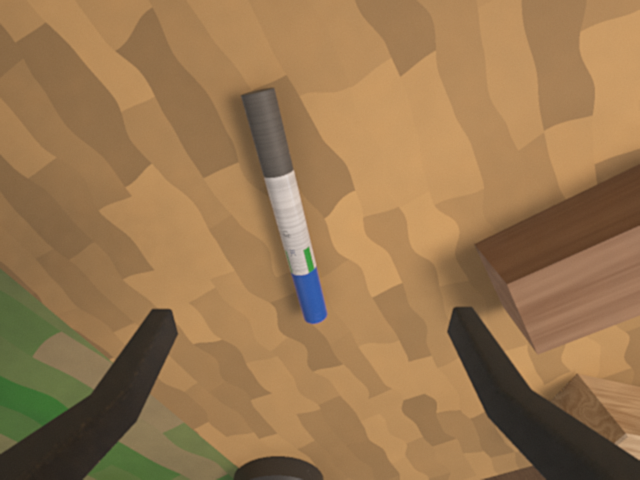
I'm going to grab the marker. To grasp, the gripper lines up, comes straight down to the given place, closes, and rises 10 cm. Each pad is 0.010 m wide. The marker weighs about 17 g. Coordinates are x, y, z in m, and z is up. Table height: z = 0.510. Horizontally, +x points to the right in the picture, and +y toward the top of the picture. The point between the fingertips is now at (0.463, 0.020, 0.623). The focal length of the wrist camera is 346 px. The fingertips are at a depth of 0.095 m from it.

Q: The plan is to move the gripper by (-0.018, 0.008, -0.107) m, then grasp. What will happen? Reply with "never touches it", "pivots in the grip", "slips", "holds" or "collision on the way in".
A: holds

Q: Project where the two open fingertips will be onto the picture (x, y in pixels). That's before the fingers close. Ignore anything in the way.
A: (208, 170) and (349, 170)

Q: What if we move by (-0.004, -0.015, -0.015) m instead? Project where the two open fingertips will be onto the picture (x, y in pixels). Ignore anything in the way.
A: (188, 325) and (413, 324)

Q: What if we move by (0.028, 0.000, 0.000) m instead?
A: (278, 321) and (550, 319)

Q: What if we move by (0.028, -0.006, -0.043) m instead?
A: (289, 257) and (479, 256)

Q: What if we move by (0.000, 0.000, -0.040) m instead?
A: (212, 247) and (413, 247)

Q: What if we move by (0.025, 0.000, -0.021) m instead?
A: (275, 276) and (502, 274)

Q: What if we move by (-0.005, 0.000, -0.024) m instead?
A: (186, 272) and (411, 271)

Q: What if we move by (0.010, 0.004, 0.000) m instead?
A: (211, 311) and (490, 309)

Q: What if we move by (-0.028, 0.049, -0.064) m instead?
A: (131, 99) and (337, 100)
